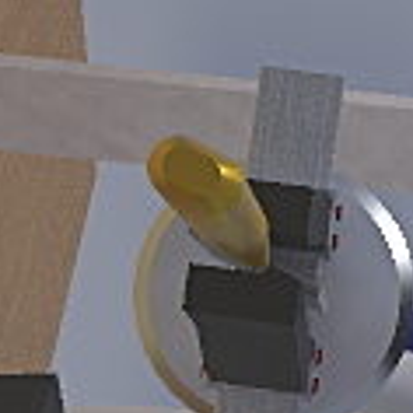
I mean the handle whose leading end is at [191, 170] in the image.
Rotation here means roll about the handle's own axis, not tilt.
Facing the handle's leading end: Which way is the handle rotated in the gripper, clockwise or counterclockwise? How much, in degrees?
Clockwise, 19.6°
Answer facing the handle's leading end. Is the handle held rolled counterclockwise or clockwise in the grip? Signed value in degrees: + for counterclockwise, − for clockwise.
-19.6
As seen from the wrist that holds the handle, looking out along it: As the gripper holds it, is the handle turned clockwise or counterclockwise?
Counterclockwise
